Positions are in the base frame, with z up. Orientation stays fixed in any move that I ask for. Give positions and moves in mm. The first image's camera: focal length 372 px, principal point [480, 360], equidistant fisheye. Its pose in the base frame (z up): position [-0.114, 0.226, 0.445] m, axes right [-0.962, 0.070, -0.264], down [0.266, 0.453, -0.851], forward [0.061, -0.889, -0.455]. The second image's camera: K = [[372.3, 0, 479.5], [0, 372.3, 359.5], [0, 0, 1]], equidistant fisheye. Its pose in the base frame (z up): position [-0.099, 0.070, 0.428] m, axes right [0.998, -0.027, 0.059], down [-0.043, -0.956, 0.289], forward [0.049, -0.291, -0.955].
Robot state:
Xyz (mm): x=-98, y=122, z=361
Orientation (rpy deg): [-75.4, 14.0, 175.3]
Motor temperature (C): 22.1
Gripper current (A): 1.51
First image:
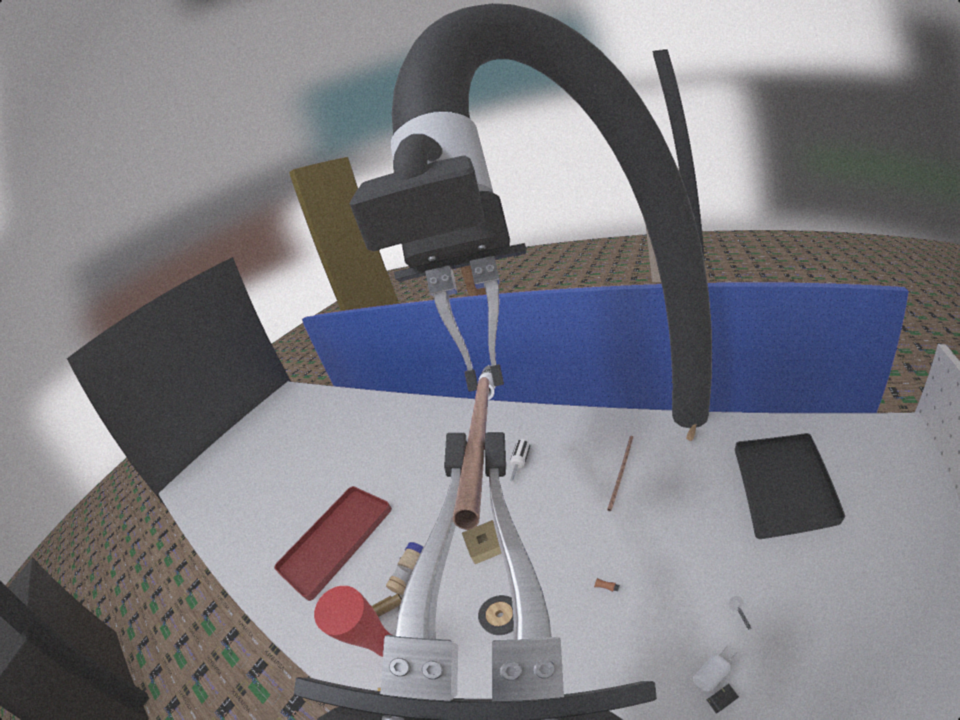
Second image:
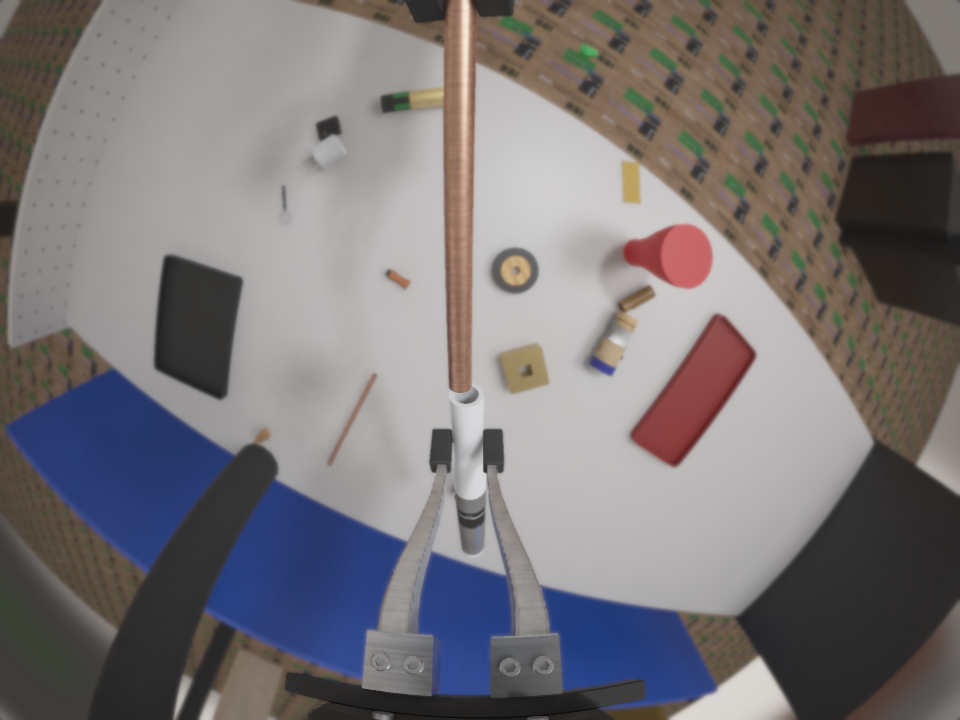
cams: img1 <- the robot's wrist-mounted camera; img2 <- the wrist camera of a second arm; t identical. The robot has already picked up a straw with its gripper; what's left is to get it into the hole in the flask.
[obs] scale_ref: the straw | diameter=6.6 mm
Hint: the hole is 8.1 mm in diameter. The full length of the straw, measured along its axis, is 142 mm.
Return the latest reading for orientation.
[-75.4, 14.0, 175.3]
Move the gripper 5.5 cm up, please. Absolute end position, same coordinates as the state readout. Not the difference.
x=-98, y=122, z=416
